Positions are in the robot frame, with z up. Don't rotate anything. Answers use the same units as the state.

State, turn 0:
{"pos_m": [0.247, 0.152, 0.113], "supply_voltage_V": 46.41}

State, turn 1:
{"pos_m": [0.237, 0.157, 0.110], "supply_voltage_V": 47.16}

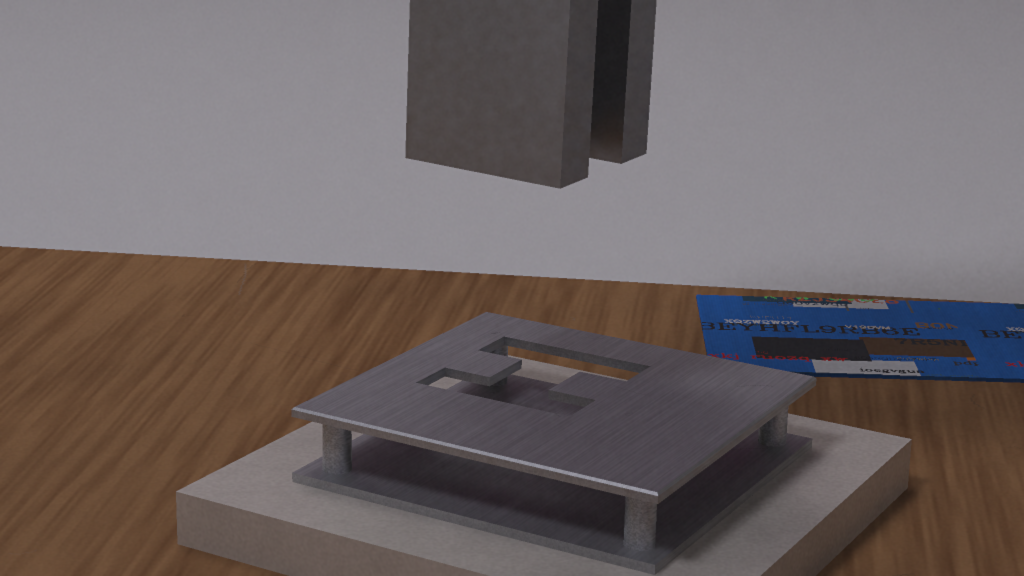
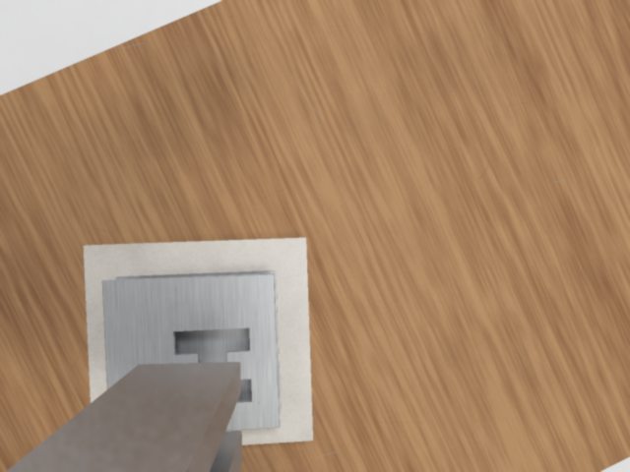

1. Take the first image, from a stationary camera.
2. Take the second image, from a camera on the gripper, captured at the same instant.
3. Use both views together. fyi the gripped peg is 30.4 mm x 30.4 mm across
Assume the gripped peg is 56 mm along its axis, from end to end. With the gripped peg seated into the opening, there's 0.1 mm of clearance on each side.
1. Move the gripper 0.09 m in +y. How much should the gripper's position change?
[0.000, 0.090, 0.000]
